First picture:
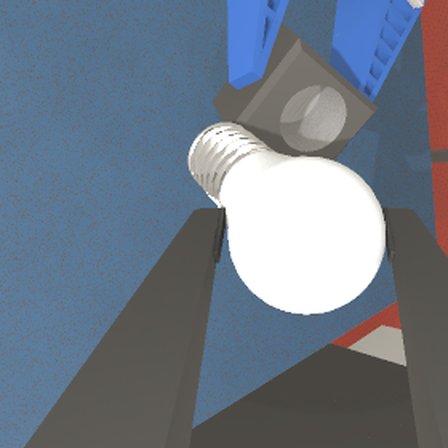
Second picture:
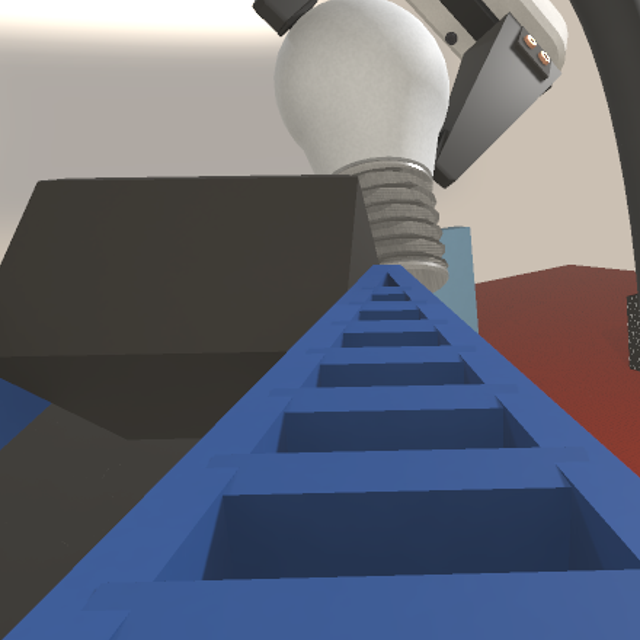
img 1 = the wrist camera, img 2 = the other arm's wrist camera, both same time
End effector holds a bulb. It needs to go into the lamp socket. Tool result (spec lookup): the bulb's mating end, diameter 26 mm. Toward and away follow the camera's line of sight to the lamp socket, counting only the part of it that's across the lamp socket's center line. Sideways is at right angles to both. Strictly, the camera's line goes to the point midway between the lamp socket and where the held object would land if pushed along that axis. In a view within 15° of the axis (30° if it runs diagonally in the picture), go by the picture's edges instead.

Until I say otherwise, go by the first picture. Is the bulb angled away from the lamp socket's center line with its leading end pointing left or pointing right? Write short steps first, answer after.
Leading end at [220, 154]
50 mm back along its center line: [299, 227]
If it were straight, that would be at [260, 243]
The difference has a component of 39.8 px right
At about 3.54 px/mm, that's 39.8 / 3.54 = 11.2 mm
Its tail end leans asin(11.2 / 50) = 13° that way, so its leading end points left
Answer: left
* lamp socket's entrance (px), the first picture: [313, 119]
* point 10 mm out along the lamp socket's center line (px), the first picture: [324, 131]
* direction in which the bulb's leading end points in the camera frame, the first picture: [-0.57, -0.51, 0.64]
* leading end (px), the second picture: [394, 288]
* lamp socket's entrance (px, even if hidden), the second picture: [238, 236]
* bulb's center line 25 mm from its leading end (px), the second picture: [379, 189]
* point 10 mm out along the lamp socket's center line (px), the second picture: [247, 190]
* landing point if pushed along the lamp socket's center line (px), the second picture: [393, 306]
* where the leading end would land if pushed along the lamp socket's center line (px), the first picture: [217, 148]
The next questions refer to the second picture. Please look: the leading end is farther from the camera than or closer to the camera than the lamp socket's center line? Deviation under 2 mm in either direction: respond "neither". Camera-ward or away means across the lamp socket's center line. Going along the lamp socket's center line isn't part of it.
farther
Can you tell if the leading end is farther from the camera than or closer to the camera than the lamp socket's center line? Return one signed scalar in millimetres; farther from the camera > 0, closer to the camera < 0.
21.9
